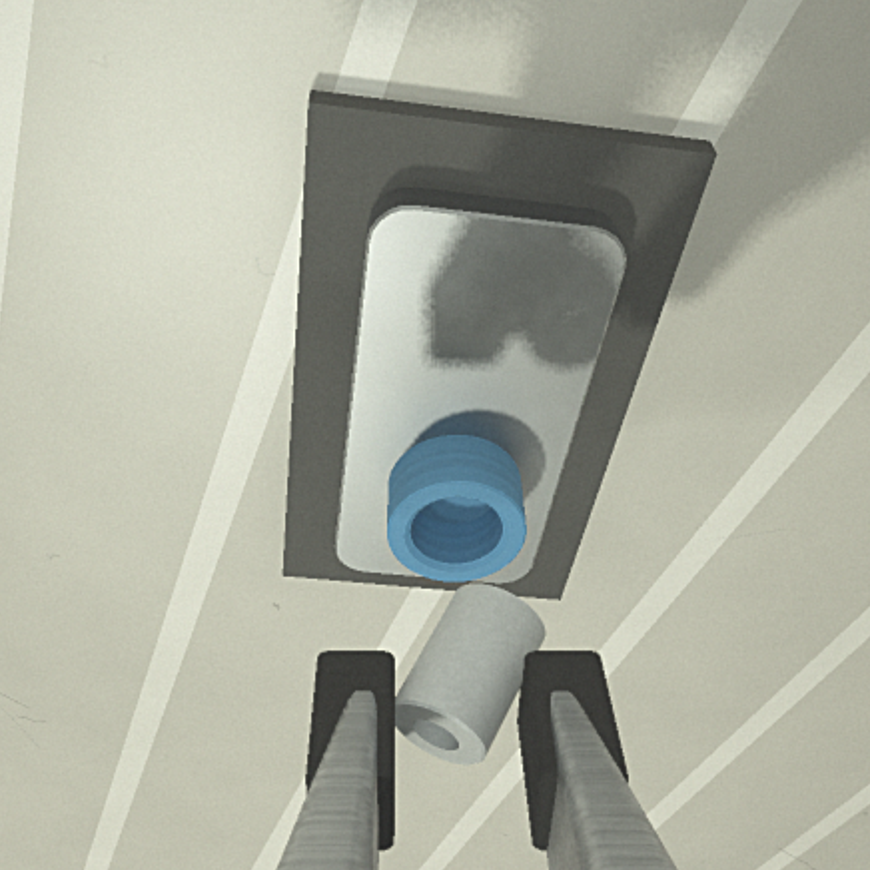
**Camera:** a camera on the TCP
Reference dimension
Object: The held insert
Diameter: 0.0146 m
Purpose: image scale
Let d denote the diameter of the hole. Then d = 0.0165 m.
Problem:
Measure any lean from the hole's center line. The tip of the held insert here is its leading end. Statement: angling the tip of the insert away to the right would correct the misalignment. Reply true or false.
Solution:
false

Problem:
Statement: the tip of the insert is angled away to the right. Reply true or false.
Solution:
true

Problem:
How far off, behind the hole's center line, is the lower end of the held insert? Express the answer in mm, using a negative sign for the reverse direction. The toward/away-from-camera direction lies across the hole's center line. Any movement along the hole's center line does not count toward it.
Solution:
-13.4

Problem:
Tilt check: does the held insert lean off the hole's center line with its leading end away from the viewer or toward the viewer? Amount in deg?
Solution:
Toward, 7 deg

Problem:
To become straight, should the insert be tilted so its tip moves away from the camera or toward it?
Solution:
It should be tilted so its tip moves away from the camera.
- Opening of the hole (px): [456, 535]
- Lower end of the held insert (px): [498, 616]
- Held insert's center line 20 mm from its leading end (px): [439, 728]
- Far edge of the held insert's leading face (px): [502, 644]
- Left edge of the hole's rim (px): [410, 538]
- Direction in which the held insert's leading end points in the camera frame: [0.45, -0.74, 0.50]
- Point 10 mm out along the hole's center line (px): [458, 576]
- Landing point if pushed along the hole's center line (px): [487, 475]
